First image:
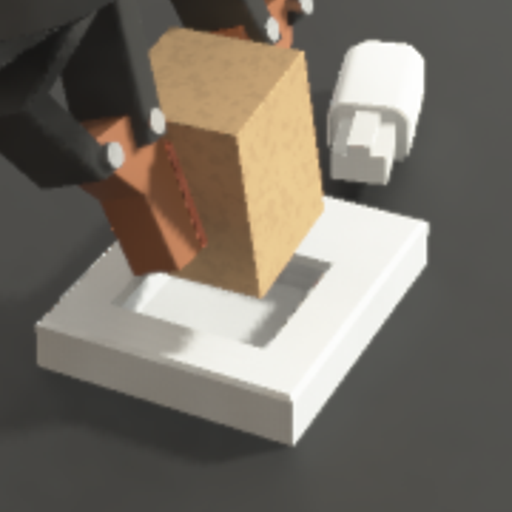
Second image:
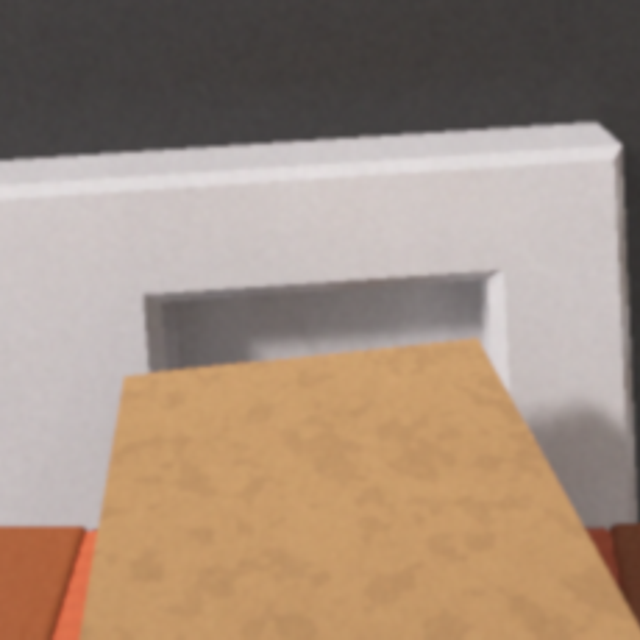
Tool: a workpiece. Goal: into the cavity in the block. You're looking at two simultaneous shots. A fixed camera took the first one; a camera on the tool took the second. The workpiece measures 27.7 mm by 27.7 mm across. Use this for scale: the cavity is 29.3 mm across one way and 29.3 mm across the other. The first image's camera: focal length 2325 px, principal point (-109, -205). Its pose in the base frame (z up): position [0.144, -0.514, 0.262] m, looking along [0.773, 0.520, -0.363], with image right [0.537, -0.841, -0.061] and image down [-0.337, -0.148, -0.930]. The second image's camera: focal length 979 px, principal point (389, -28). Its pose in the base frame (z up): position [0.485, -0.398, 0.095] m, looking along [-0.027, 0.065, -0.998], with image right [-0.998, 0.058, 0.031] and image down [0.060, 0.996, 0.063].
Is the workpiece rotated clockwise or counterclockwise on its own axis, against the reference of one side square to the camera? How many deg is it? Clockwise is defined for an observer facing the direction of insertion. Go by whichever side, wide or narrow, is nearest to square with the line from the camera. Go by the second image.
Clockwise, 6 degrees
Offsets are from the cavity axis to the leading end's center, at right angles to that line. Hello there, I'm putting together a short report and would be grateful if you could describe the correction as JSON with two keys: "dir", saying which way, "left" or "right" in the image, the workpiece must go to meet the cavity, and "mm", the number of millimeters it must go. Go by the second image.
{"dir": "right", "mm": 1.7}
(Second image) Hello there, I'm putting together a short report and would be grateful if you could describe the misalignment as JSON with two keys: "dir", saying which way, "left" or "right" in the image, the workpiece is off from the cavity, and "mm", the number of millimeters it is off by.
{"dir": "left", "mm": 1.7}
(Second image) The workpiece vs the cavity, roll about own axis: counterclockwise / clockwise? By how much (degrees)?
Clockwise, 2 degrees
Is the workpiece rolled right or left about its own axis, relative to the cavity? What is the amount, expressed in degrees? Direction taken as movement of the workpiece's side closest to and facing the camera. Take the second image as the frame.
Right, 2 degrees
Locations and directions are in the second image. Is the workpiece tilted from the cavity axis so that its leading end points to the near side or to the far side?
Near side
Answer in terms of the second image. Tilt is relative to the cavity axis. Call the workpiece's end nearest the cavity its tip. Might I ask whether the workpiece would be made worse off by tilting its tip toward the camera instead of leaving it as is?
Yes
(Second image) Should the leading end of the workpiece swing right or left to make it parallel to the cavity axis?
Right
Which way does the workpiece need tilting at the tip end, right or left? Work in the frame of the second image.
Right
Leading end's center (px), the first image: (227, 238)
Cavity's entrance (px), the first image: (222, 283)
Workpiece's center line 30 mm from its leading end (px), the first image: (207, 109)
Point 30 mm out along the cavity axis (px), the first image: (221, 146)
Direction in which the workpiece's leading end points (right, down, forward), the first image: [0.19, 0.88, 0.44]
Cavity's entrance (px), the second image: (335, 455)
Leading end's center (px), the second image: (311, 519)
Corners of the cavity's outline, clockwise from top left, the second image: (158, 307), (489, 284), (506, 599), (182, 624)
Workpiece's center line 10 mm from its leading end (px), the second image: (325, 613)
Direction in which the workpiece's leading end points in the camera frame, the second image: [-0.18, -0.11, 0.98]
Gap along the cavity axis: 9.2 mm
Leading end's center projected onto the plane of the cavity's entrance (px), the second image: (316, 455)
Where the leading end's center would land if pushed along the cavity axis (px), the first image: (227, 279)
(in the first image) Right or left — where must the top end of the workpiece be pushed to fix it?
It must be pushed to the right.
